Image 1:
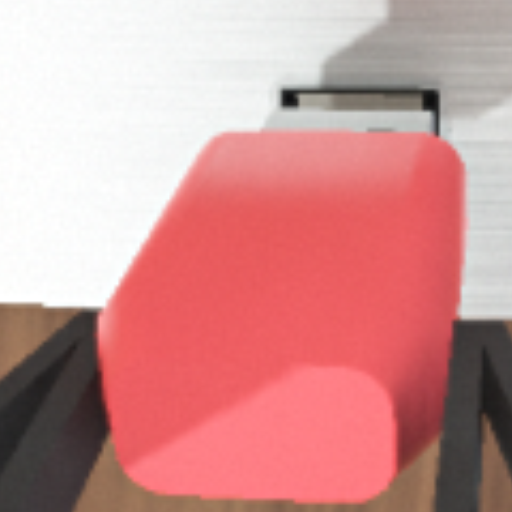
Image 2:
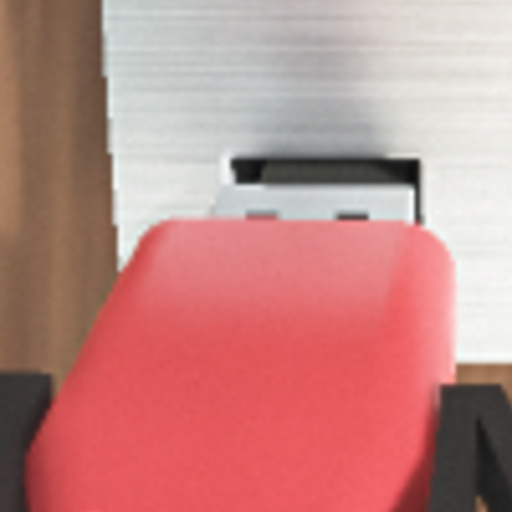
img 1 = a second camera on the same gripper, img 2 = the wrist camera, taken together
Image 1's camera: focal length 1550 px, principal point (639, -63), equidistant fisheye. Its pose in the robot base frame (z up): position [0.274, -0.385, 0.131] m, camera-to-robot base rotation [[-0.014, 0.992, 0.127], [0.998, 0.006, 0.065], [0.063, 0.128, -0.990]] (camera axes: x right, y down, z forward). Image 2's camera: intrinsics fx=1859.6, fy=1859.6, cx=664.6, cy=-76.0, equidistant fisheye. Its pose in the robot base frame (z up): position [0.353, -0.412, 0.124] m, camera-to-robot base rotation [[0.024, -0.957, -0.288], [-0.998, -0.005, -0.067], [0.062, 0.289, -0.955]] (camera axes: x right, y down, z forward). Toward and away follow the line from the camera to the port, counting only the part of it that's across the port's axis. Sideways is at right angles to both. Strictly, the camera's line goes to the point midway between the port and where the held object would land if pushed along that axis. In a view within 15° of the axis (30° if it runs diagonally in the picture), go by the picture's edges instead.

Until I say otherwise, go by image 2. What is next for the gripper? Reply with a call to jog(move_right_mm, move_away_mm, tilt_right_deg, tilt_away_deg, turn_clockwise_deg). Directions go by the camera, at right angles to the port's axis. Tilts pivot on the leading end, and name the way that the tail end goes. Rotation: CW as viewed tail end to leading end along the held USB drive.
jog(0.0, 0.0, 0, 0, 0)
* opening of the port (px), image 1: (359, 117)
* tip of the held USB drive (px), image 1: (352, 138)
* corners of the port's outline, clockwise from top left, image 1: (278, 86), (439, 88), (440, 148), (281, 145)
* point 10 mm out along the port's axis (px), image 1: (343, 163)
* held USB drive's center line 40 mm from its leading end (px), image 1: (259, 406)
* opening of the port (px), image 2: (327, 191)
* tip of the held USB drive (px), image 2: (318, 219)
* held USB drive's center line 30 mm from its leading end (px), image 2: (249, 452)
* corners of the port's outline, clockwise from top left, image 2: (231, 155), (422, 157), (423, 227), (234, 224)
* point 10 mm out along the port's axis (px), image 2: (309, 250)
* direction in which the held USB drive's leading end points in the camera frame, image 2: [-0.07, -0.21, 0.97]
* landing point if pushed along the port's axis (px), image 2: (326, 192)
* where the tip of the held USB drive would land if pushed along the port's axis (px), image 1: (359, 117)

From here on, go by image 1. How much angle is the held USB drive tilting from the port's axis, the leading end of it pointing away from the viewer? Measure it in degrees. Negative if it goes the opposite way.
+0.1
